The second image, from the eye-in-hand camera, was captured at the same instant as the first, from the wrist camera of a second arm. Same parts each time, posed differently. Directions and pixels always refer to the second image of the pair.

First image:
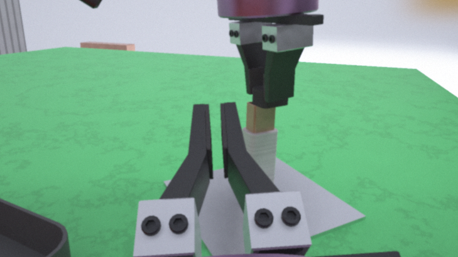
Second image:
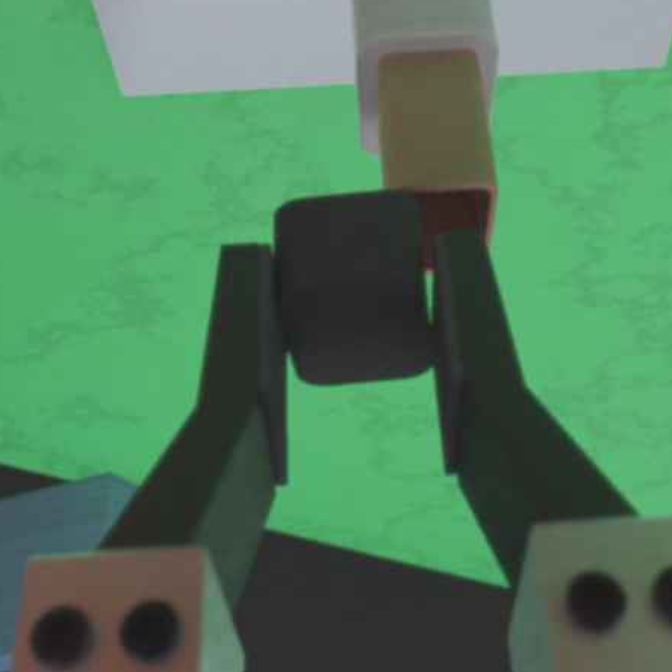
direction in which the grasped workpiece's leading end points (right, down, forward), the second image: [-0.06, -0.84, 0.54]

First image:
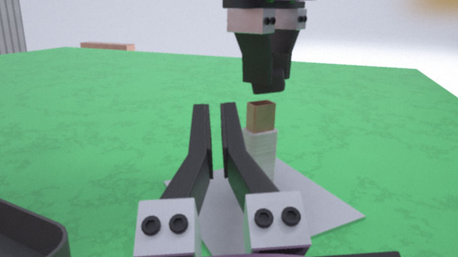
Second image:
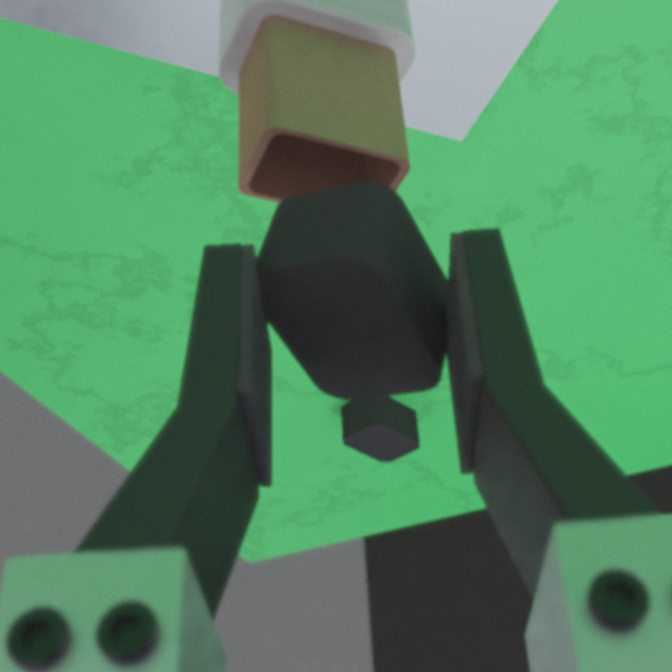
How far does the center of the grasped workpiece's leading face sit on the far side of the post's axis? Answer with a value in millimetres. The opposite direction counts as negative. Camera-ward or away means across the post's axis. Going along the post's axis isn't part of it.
+3.9
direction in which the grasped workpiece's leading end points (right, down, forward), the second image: [0.20, -0.71, 0.67]

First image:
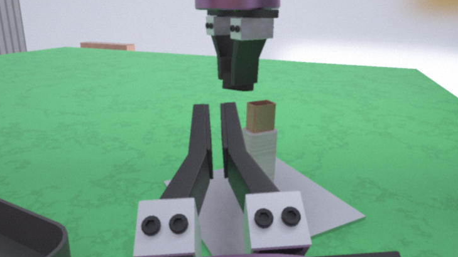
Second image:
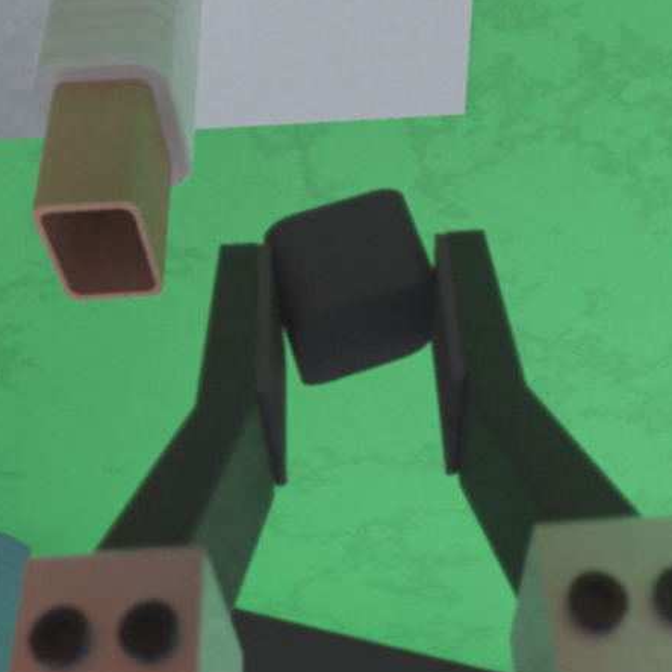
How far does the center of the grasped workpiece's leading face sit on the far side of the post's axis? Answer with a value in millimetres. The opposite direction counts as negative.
-9.9
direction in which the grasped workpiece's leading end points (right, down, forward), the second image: [-0.33, -0.86, 0.39]
